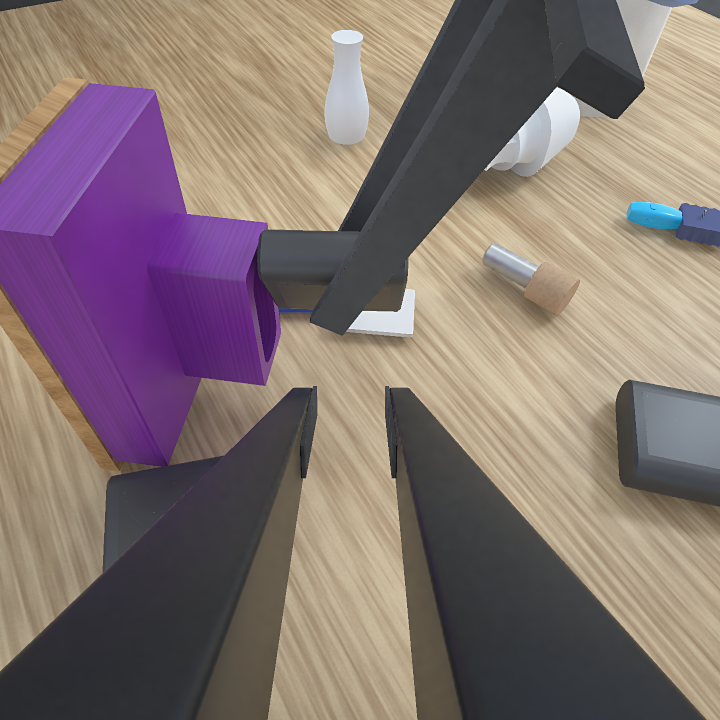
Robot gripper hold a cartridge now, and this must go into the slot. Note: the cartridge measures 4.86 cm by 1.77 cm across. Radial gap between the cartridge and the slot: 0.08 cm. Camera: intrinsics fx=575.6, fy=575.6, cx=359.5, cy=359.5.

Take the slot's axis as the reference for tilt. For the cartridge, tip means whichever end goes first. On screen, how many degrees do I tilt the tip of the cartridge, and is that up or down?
5°, up
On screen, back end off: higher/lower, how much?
Higher, 5°
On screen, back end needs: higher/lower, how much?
Lower, 5°
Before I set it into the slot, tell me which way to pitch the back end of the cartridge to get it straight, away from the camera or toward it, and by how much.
Toward the camera by 3°
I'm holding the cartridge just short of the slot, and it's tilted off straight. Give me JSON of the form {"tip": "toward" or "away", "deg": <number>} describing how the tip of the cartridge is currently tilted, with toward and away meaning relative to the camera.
{"tip": "toward", "deg": 3}
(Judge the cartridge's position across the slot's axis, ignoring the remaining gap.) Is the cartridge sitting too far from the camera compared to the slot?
No
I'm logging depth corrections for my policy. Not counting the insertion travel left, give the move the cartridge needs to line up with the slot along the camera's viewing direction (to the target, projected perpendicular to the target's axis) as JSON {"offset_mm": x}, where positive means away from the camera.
{"offset_mm": 6.2}
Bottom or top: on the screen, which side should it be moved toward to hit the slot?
bottom
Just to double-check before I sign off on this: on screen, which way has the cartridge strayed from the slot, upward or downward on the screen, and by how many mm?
Upward, 13.8 mm
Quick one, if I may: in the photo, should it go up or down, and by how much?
Down, 13.8 mm
